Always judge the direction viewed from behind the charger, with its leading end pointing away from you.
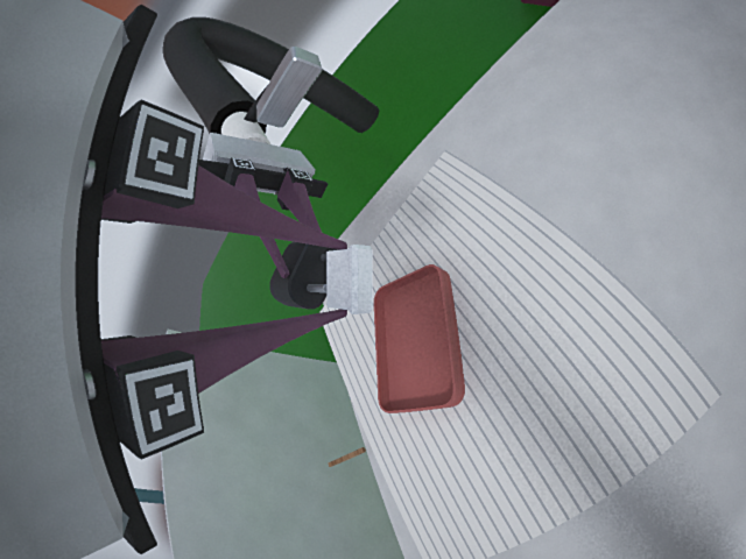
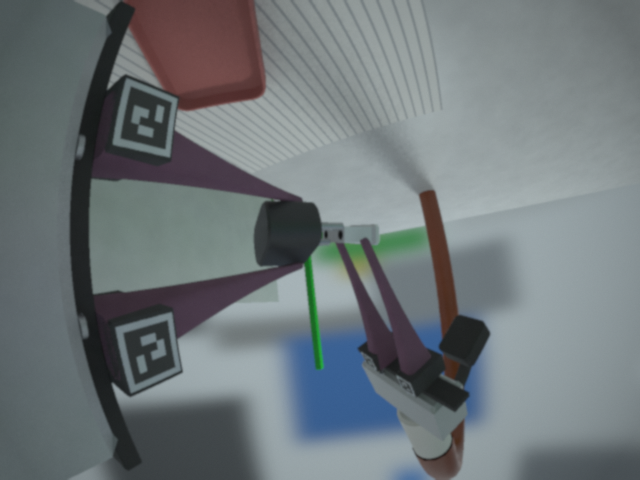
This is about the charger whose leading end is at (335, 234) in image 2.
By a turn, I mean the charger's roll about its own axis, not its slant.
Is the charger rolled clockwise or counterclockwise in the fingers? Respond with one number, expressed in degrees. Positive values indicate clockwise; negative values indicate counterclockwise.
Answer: -28.1
